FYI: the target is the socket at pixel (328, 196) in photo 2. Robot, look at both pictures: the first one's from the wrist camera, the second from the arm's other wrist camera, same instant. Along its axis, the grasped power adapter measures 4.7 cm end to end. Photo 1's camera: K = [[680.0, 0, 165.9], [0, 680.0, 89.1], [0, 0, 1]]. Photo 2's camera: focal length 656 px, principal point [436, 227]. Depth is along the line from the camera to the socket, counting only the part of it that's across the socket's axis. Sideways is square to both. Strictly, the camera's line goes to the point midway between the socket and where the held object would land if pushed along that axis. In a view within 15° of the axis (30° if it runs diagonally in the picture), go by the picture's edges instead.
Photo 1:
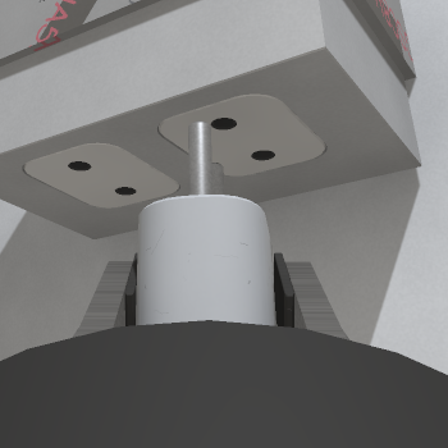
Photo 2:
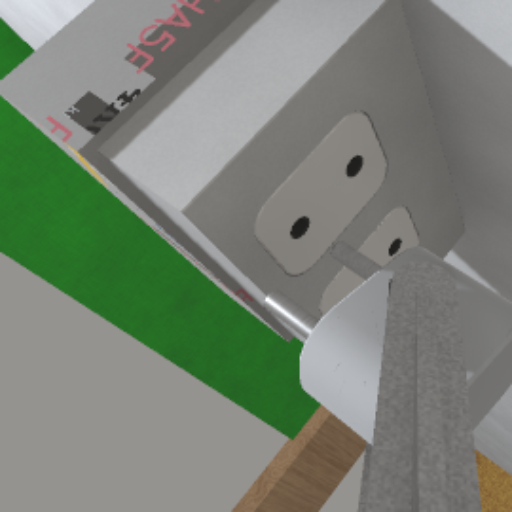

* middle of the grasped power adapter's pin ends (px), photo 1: [206, 146]
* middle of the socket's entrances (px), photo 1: [244, 140]
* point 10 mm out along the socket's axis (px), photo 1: [246, 181]
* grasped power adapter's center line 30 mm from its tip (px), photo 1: [210, 295]
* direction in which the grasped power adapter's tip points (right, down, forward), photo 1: [0.01, -0.86, 0.51]
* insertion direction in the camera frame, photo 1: [0.00, -0.86, 0.51]
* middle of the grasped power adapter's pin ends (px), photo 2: [305, 272]
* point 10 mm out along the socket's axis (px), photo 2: [360, 216]
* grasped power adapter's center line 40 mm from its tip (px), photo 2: [453, 377]
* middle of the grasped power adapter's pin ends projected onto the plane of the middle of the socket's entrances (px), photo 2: [278, 253]
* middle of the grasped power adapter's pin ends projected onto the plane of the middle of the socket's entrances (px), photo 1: [205, 110]

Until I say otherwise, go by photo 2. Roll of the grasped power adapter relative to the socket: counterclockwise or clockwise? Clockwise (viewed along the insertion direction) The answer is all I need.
clockwise

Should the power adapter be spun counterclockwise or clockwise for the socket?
Counterclockwise

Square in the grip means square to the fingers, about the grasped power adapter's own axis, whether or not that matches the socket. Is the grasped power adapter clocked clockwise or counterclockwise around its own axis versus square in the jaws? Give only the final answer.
counterclockwise

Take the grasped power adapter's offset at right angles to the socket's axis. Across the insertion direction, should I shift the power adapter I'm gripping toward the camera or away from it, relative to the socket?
I should shift it away from the camera.

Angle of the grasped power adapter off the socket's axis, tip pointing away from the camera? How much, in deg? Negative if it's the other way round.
0

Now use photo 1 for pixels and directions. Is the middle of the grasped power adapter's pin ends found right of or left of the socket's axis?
left

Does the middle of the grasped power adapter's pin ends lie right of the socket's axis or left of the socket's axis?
left
